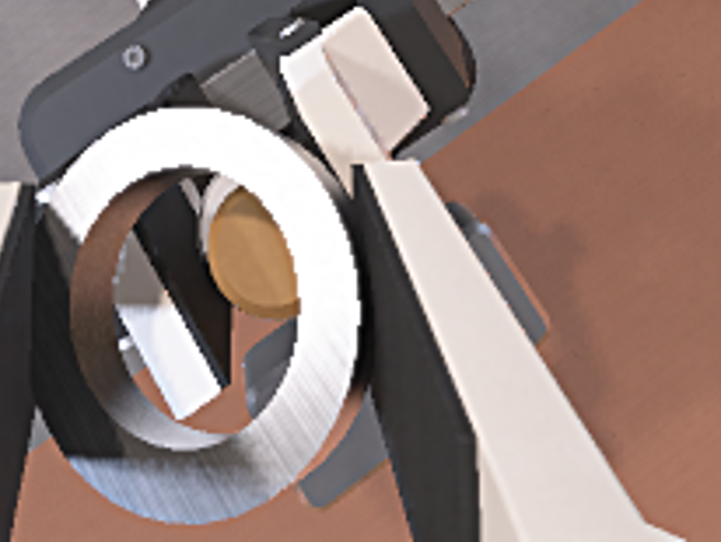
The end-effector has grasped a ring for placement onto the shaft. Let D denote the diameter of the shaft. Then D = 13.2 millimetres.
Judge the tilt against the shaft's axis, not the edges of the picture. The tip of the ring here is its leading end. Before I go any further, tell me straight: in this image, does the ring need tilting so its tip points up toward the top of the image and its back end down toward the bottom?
Yes
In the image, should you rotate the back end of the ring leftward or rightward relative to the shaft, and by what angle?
Rightward, 15°
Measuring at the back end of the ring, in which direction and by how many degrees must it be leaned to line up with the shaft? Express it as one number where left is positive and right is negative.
-15°
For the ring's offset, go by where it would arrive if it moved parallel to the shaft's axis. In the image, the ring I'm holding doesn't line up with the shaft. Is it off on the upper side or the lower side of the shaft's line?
lower
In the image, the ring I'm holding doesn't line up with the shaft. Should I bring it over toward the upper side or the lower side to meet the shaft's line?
upper
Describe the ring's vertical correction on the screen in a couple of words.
Move it up
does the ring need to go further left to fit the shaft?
no
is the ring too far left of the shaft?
yes
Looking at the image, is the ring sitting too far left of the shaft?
Yes
